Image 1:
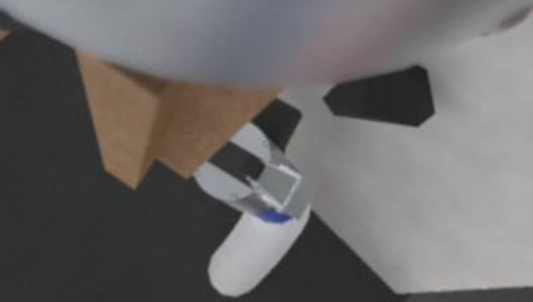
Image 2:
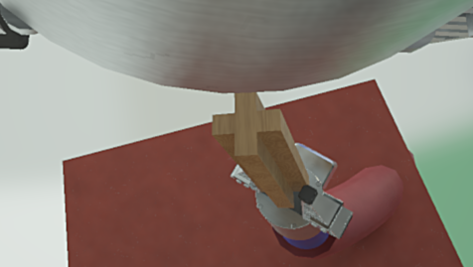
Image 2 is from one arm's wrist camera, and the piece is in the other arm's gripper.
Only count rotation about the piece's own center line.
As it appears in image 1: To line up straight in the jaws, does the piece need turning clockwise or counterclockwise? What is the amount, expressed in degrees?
Counterclockwise, 31°

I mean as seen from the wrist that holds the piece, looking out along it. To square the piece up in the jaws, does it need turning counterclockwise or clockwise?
Counterclockwise

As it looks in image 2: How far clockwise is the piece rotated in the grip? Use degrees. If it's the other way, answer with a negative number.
-31

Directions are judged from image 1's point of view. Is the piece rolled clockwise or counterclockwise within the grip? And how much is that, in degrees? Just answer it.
Clockwise, 31°
